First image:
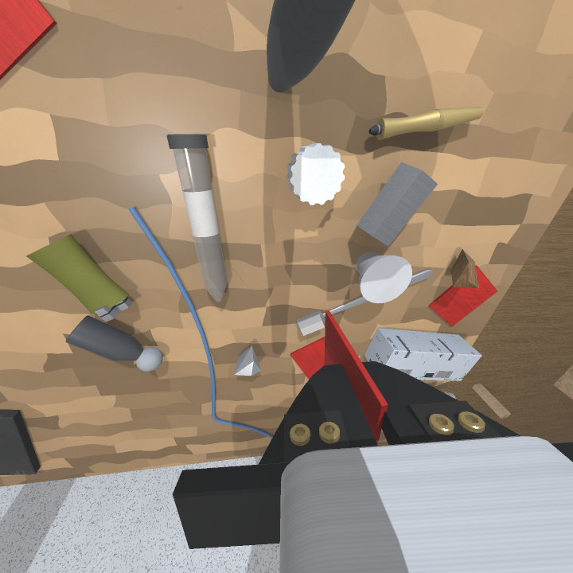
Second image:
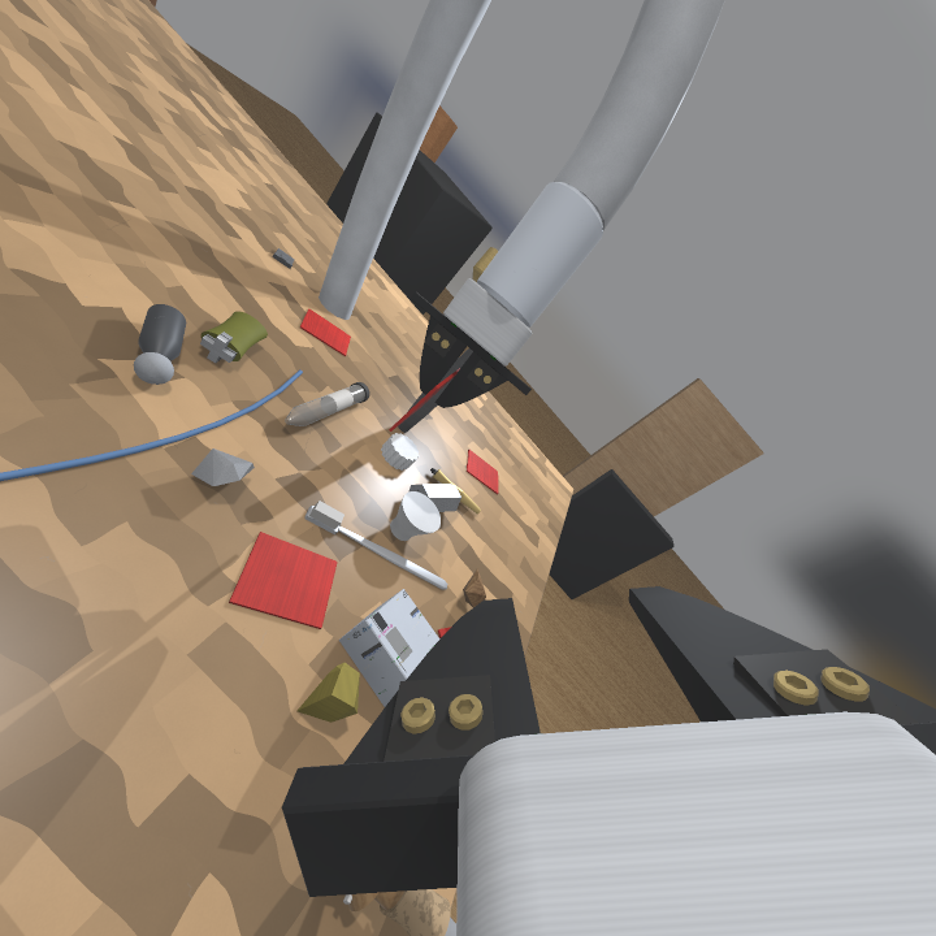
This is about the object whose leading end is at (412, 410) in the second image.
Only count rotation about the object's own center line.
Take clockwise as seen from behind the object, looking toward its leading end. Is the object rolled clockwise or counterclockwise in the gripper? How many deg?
Counterclockwise, 11°
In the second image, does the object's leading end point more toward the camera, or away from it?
Toward
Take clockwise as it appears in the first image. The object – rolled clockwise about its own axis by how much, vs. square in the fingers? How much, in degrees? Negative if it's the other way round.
-11
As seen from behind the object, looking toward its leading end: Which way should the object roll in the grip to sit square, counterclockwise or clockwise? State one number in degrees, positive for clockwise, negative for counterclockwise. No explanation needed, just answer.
11
